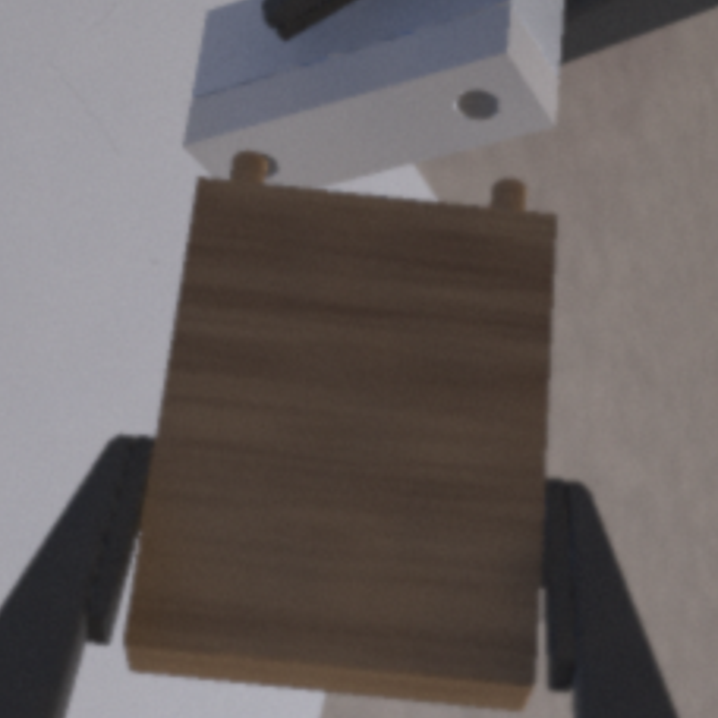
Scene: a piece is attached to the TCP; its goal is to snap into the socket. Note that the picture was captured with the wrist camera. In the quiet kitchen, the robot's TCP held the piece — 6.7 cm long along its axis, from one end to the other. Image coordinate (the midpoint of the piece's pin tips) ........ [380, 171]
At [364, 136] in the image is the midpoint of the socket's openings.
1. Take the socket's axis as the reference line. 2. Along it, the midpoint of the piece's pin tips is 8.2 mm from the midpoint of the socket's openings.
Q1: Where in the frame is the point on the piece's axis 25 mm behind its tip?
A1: [362, 342]
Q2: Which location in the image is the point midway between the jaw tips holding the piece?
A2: [349, 470]
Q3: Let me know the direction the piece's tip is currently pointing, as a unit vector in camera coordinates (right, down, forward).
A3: [0.09, -0.90, 0.43]
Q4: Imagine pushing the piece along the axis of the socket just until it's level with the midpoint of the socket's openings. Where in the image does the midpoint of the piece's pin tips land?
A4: [386, 119]
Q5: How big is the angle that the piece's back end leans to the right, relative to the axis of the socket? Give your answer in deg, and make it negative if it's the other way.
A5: 1
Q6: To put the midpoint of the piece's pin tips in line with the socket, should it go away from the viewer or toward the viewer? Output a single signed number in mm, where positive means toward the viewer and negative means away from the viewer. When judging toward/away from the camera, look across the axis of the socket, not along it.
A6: -3.9
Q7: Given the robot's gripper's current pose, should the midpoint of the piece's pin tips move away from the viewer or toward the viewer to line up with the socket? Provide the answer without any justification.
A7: away
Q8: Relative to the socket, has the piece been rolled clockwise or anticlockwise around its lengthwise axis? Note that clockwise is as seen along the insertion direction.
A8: clockwise
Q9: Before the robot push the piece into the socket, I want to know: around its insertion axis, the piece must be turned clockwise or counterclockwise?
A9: Counterclockwise
